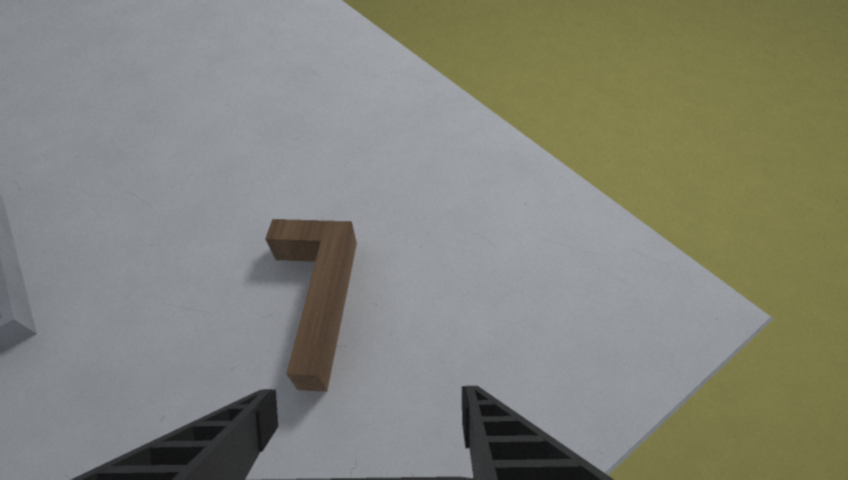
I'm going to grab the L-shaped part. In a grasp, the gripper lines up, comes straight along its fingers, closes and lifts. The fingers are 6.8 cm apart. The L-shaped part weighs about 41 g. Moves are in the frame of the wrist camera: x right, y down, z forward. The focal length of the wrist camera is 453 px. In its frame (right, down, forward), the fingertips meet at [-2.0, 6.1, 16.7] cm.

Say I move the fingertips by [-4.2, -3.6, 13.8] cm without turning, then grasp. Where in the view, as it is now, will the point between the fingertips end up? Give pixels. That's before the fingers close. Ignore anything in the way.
[331, 276]

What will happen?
It's held firmly, and lifts cleanly.
